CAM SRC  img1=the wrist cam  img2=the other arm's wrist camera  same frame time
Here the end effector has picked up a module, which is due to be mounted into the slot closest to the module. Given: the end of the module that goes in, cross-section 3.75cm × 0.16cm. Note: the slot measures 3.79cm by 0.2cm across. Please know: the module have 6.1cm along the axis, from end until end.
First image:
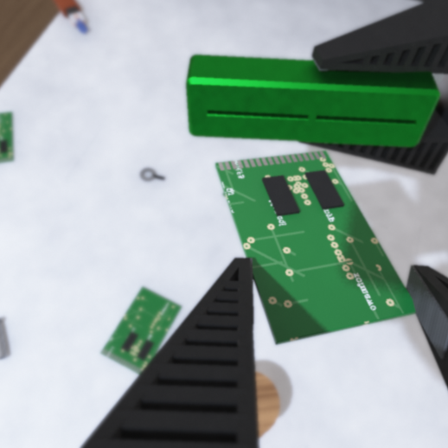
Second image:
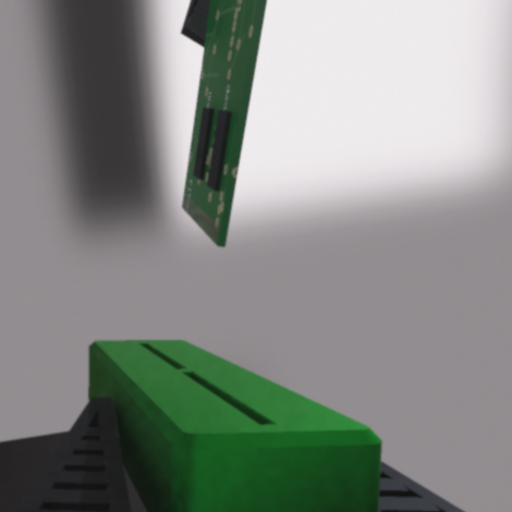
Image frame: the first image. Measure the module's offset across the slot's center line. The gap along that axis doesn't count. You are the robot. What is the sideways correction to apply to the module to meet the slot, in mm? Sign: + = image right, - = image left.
-4.6 mm
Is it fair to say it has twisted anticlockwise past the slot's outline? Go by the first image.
No
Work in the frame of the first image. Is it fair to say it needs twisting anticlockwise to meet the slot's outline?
Yes
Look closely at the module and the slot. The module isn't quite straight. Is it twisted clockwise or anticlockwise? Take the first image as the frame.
clockwise
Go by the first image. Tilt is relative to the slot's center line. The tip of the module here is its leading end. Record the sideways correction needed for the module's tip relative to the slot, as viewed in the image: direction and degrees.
Right, 17°
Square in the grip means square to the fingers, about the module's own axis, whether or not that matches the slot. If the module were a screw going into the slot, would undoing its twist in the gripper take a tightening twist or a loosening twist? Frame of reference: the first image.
It would take a loosening twist of 4 degrees.
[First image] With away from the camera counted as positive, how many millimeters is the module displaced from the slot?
-7.5 mm
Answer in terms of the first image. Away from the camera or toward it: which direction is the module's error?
Toward the camera.
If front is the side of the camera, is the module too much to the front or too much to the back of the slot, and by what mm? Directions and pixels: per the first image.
Too much to the front, 7.5 mm.
